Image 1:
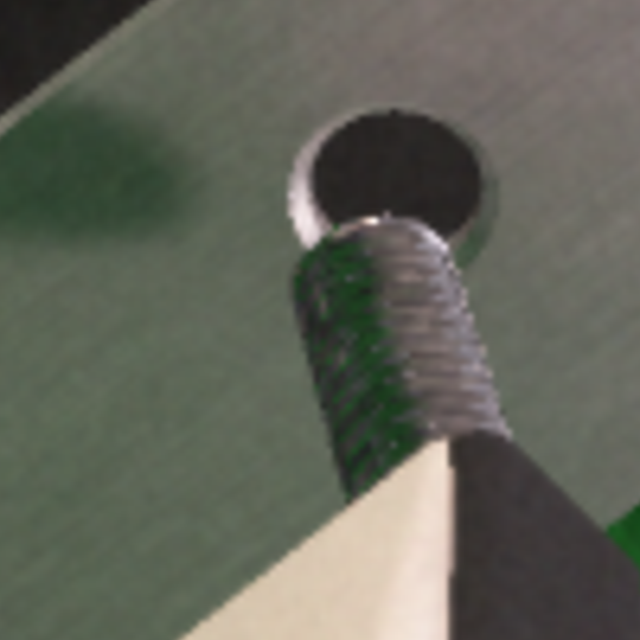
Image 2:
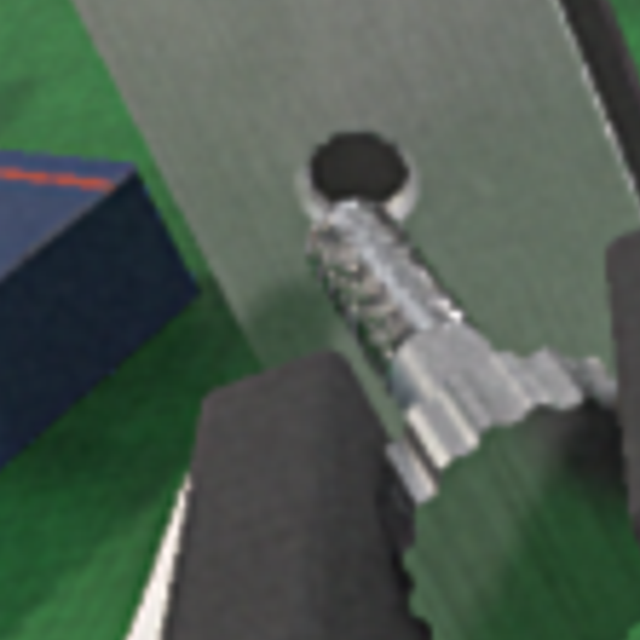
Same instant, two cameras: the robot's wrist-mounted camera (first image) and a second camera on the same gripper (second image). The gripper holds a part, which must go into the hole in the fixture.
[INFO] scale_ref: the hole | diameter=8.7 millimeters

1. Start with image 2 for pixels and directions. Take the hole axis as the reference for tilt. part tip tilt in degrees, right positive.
-16

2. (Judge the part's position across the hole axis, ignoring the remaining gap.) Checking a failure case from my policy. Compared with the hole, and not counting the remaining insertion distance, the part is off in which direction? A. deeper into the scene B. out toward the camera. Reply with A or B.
A

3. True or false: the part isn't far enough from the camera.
False

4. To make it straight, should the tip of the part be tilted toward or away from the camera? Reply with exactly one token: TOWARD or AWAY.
TOWARD

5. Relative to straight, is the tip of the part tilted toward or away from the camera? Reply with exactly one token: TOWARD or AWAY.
AWAY

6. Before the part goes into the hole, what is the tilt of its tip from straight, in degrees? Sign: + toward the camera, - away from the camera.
-9°
